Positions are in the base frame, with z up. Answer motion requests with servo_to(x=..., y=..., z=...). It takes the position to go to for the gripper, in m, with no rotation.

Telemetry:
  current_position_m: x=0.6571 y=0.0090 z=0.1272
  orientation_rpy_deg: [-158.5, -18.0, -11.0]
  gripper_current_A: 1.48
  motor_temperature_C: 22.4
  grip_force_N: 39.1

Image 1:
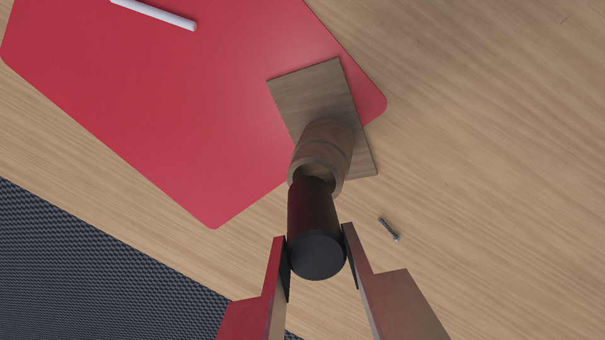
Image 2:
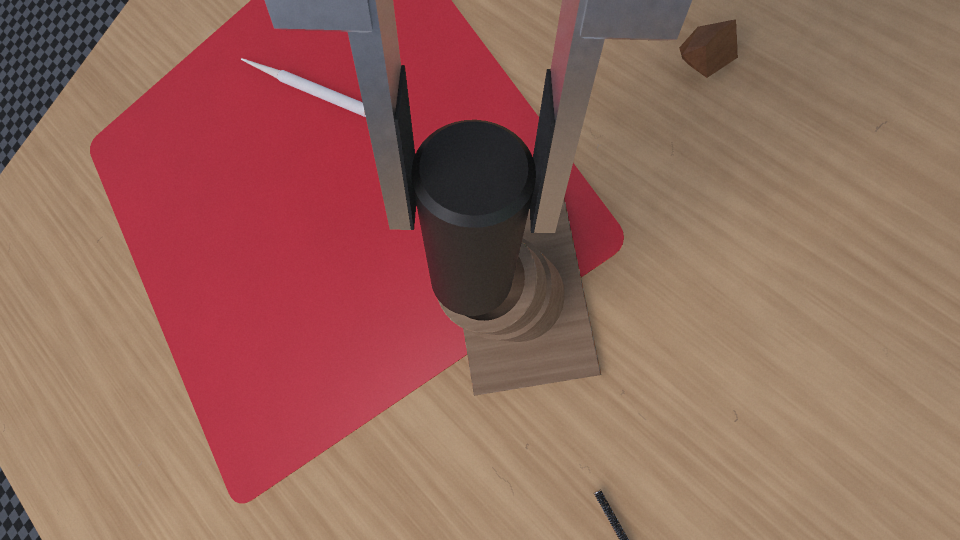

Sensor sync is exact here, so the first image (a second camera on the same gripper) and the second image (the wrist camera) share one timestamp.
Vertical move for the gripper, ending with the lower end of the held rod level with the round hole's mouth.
servo_to(x=0.6571, y=0.0090, z=0.1149)
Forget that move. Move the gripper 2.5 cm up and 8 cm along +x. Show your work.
Now at x=0.6571 y=0.0090 z=0.1272
Move by x=0.0800 y=0.0000 z=0.0250
x: 0.6571 + 0.0800 = 0.7371
y: 0.0090 + 0.0000 = 0.0090
z: 0.1272 + 0.0250 = 0.1522
Answer: servo_to(x=0.7371, y=0.0090, z=0.1522)
